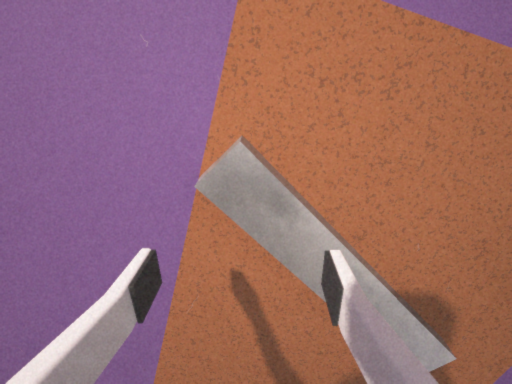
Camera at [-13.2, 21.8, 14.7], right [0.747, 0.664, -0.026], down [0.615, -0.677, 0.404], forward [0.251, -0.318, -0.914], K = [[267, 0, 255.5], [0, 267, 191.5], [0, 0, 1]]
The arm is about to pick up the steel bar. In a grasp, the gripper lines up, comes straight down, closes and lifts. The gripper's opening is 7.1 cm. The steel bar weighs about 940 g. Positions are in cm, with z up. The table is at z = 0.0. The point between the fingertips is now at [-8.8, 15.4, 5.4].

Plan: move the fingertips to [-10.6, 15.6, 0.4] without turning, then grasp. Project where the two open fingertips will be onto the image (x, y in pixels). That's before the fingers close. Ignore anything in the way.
[167, 191] and [287, 191]

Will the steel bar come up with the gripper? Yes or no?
No
